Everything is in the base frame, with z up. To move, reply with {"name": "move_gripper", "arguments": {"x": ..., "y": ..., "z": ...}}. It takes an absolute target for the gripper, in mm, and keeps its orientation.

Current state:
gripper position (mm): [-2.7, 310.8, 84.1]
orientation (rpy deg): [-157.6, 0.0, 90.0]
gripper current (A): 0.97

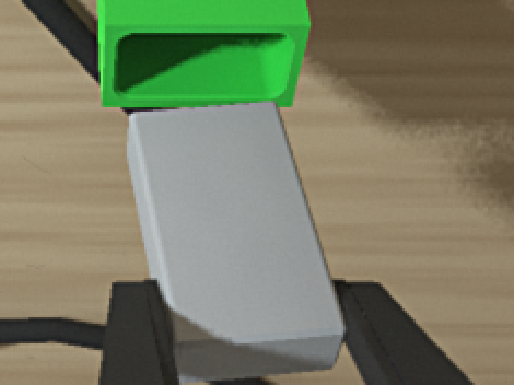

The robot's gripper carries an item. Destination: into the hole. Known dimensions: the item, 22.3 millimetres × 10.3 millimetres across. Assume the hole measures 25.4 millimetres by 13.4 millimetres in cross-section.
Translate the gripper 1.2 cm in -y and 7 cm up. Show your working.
Now at [-2.7, 310.8, 84.1]
Move by [0.0, -12.0, 70.0]
x: -2.7 + 0.0 = -2.7
y: 310.8 - 12.0 = 298.8
z: 84.1 + 70.0 = 154.1
Answer: {"name": "move_gripper", "arguments": {"x": -2.7, "y": 298.8, "z": 154.1}}
